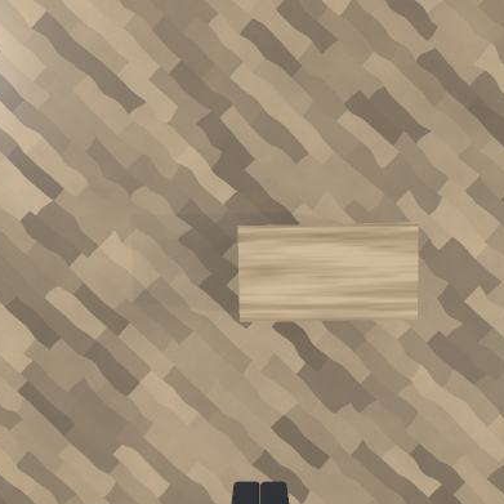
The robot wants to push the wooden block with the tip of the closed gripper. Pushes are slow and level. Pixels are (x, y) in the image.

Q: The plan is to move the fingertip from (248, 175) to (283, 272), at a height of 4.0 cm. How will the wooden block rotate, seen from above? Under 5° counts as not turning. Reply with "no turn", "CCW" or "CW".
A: CCW
